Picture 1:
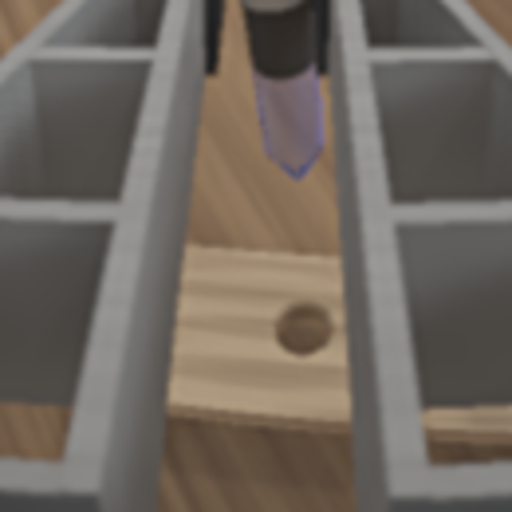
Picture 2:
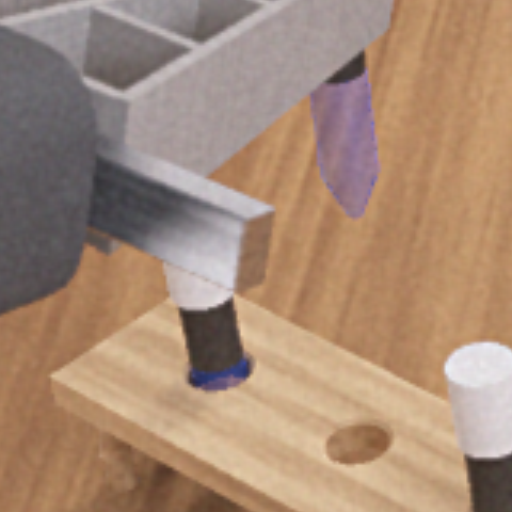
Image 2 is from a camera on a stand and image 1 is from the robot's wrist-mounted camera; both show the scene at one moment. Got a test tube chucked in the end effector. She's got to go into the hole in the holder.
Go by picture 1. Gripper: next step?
Move the test tube 0.0037 m left and 0.0044 m towards the camera. Then slide it straight in.
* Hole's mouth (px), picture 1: [302, 328]
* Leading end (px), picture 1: [298, 174]
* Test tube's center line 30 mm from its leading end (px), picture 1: [280, 36]
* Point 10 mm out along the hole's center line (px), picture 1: [297, 303]
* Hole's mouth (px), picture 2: [356, 441]
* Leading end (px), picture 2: [355, 214]
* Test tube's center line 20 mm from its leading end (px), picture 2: [341, 103]
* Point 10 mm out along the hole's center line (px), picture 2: [348, 391]
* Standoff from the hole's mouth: 0.0419 m
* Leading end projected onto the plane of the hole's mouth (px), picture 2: [390, 429]
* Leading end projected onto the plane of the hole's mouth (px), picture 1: [319, 304]
